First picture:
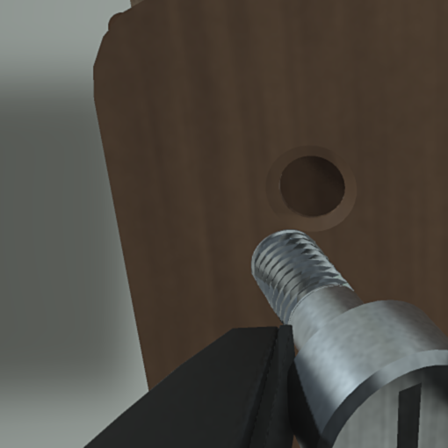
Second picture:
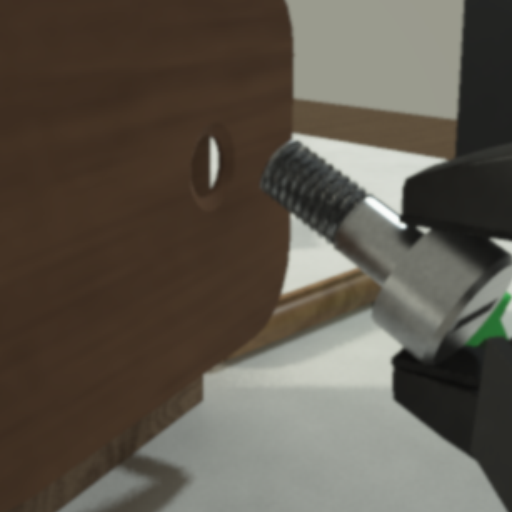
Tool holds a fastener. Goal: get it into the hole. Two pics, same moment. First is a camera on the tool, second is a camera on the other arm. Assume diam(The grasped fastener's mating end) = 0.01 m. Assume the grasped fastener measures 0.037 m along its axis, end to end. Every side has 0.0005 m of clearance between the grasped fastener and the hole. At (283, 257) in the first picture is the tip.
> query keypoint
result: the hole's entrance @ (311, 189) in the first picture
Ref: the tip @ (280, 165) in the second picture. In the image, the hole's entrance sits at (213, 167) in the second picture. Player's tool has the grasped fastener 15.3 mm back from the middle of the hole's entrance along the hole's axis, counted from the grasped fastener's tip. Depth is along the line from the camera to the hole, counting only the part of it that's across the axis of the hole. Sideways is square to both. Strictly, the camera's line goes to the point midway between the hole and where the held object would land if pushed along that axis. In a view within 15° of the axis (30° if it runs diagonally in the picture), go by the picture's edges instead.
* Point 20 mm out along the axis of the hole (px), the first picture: (296, 232)
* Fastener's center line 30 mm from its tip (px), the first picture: (377, 392)
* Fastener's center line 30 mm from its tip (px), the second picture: (436, 285)
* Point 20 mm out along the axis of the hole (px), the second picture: (322, 179)
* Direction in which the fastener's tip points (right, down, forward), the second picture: [-0.66, -0.57, 0.50]
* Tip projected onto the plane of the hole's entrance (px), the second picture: (196, 156)
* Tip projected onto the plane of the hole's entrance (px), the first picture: (296, 221)
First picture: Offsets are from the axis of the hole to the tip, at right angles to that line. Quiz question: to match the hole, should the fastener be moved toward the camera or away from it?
Toward it
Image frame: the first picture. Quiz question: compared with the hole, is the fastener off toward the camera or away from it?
Away from it
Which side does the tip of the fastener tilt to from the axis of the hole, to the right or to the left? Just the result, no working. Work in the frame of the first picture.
Left
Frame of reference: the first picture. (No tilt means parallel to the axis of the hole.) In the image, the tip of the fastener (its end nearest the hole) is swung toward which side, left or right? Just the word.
left
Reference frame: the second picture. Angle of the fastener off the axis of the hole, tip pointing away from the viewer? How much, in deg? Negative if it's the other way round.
+3
